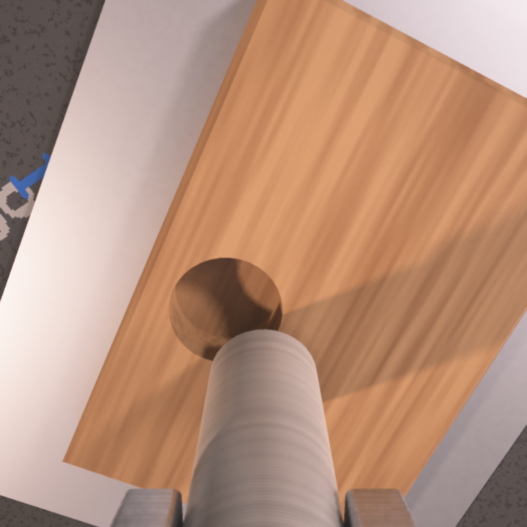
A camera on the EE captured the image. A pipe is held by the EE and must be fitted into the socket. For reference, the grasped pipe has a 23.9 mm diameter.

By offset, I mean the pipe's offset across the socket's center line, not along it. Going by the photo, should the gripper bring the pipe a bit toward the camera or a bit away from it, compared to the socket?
A bit toward the camera, 15.5 mm.
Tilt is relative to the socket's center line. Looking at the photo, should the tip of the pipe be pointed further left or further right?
It should be pointed further left.
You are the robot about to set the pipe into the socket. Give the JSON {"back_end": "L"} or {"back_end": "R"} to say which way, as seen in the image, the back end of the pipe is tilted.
{"back_end": "L"}
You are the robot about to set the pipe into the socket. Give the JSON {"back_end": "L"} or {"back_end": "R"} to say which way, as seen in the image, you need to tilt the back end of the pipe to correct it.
{"back_end": "R"}
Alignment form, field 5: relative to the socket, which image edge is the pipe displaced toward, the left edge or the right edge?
Right edge
